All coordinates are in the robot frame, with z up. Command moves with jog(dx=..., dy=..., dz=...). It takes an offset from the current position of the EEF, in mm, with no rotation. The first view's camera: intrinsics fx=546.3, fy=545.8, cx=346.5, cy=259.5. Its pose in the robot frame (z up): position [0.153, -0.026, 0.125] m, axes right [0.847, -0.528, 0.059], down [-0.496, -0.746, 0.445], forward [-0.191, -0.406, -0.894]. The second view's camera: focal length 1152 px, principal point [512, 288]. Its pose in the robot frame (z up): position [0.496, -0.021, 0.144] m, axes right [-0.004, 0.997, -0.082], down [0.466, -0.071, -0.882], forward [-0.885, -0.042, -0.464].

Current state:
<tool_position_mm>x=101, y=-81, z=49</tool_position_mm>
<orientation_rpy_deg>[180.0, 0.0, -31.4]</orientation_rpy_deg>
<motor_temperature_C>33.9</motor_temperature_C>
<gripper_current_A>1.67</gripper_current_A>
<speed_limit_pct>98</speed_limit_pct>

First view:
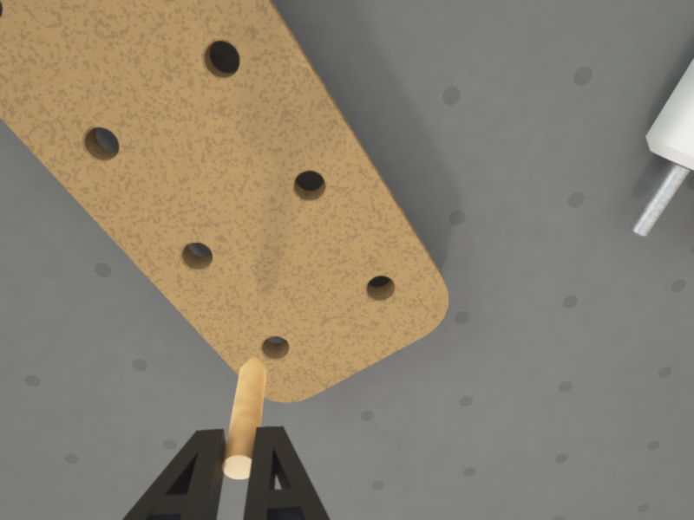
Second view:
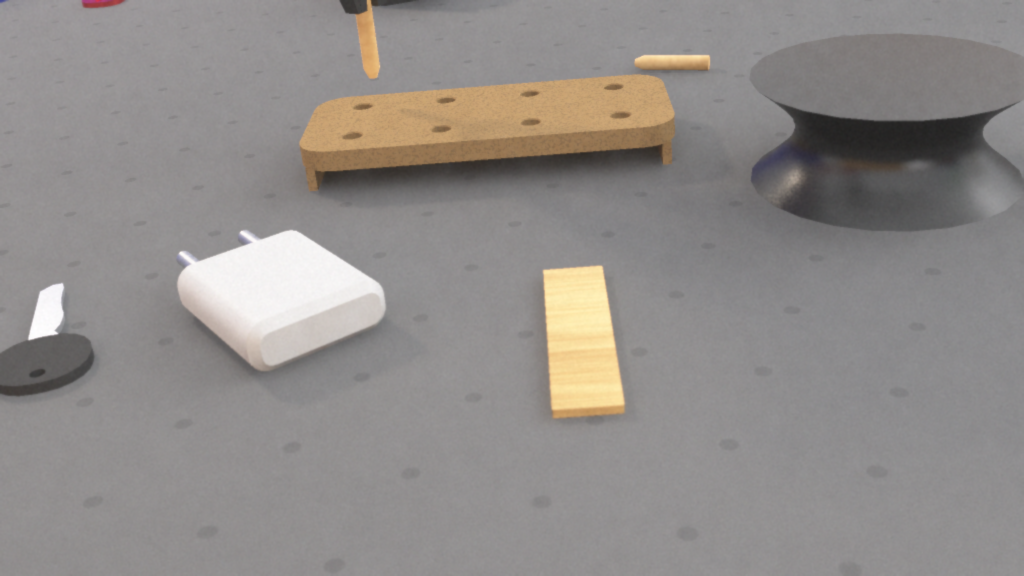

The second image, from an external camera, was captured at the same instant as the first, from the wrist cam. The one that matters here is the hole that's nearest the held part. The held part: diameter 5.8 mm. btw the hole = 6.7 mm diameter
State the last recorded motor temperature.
33.9 C
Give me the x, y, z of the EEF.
x=101, y=-81, z=49
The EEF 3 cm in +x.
jog(dx=30, dy=0, dz=0)
